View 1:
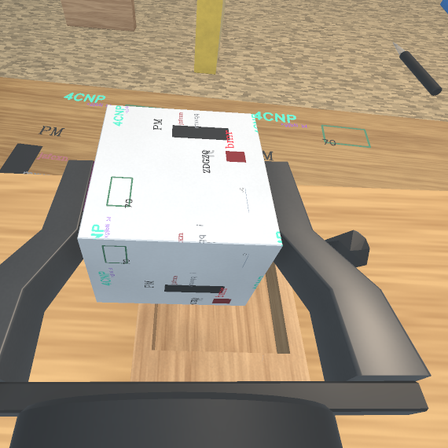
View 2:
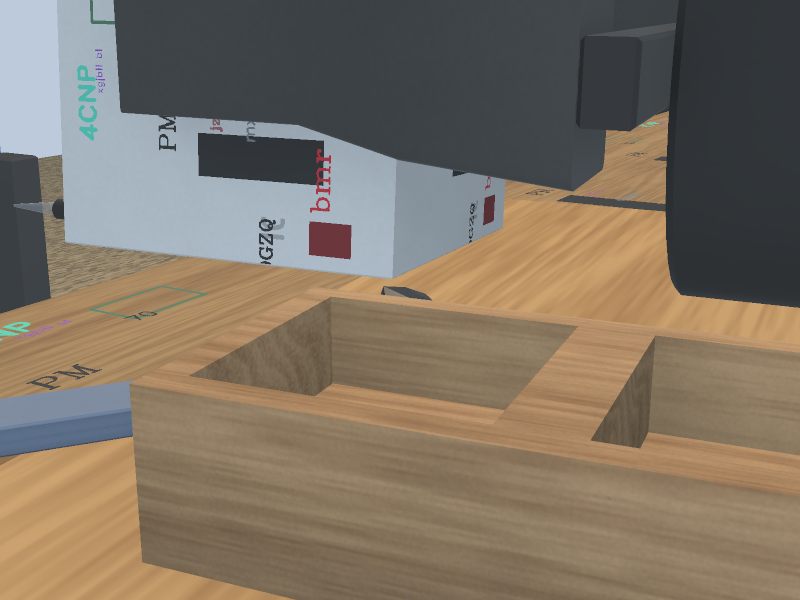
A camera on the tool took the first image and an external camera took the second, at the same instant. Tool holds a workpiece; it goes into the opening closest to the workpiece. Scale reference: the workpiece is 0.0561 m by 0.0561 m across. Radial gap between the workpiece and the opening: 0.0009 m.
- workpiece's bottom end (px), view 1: (173, 238)
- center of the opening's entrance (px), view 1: (217, 284)
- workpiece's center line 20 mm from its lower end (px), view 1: (176, 212)
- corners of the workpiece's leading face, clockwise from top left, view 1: (115, 184), (230, 189), (244, 306), (96, 302)
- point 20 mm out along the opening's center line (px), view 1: (221, 265)
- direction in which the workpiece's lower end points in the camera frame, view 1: [-0.08, 0.66, 0.75]
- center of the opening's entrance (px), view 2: (397, 349)
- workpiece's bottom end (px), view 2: (302, 235)
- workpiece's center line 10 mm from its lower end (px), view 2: (303, 177)
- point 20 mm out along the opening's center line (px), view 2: (397, 249)
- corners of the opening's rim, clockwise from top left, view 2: (188, 376), (331, 296), (578, 326), (492, 424)
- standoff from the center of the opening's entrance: 0.026 m
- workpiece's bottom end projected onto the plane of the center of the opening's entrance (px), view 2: (306, 377)
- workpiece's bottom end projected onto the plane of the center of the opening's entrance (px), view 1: (173, 265)

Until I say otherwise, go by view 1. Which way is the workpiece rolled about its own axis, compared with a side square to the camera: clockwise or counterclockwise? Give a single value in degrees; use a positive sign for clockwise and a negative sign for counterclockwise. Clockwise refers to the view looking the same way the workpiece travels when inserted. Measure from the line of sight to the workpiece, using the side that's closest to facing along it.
-5

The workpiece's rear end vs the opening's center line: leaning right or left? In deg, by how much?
right, 4°

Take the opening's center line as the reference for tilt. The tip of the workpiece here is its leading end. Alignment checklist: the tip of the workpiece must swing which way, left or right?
right

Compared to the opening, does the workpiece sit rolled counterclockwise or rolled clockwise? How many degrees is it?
counterclockwise, 1°

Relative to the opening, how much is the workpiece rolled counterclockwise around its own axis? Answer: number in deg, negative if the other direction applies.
1

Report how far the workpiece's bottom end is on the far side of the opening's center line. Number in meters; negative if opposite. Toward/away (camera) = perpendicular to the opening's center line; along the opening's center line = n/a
0.007

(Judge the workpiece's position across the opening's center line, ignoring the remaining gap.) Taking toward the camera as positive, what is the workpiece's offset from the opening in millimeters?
-7 mm
